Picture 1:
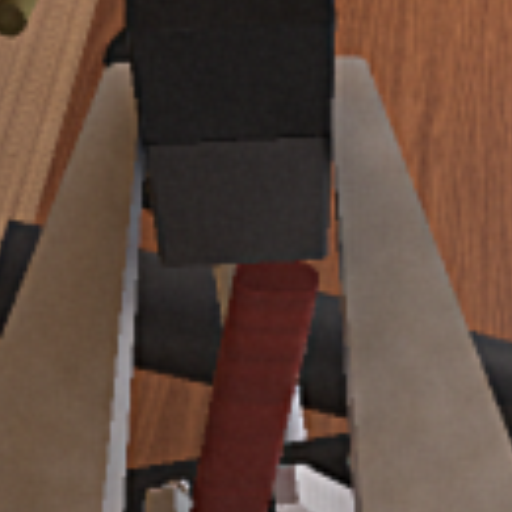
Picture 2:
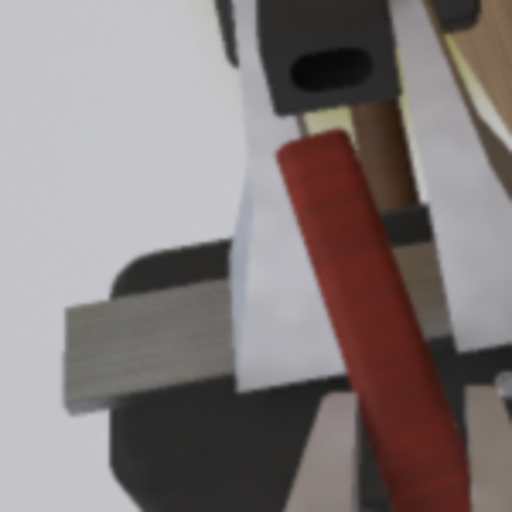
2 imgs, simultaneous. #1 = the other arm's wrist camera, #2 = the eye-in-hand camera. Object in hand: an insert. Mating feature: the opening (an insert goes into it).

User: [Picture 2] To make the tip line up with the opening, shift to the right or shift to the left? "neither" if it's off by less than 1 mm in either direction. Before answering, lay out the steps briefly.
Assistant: Tip at [312, 145], opening at [331, 70]
Gap along the axis ≈ 12.8 mm
Pushed straight in, it lands at [307, 83]
Its miss has a component of 24.8 px to the left
Scale that way ≈ 7.69 px/mm
Offset = 24.8 / 7.69 = 3.2 mm
Final answer: Right

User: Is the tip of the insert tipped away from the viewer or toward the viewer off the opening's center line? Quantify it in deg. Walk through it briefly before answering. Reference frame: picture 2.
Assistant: If it were straight, the insert would be seen about 40° from end-on
It's seen about 58° from end-on
Its tail end leans 58 - 40 = 18° away from the viewer, so its tip points toward the viewer
Final answer: 18 deg toward

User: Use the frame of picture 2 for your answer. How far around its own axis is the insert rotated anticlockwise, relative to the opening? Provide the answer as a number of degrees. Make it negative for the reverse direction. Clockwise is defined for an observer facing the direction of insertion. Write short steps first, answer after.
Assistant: Across its tip, its midline runs from [275, 156] to [349, 135]
Matched to the opening, that would run from [275, 157] to [349, 134]
So it's rolled about 2° clockwise
Final answer: -2

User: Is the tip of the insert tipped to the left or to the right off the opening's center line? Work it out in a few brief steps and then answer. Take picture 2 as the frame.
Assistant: Tip at [312, 145]
30 mm back along its center line: [387, 360]
If it were straight, that would be at [327, 325]
The difference has a component of 58.1 px to the right
At about 9.16 px/mm, that's 58.1 / 9.16 = 6.3 mm
Its tail end leans asin(6.3 / 30) = 12° that way, so its tip points to the left
Final answer: Left

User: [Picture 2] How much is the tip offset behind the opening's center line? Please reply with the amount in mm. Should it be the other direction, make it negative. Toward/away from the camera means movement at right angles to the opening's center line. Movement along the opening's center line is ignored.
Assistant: 1.8

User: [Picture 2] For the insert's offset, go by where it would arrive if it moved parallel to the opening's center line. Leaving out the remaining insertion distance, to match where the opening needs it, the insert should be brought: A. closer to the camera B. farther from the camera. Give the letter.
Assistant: A
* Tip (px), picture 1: [277, 275]
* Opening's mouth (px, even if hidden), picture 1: [242, 207]
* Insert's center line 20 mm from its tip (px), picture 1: [251, 402]
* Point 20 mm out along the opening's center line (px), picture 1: [247, 294]
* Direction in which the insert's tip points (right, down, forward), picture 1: [0.16, -0.87, -0.47]
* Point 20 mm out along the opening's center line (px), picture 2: [341, 170]
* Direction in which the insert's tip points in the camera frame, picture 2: [-0.33, -0.83, 0.46]
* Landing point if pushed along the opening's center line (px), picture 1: [275, 218]
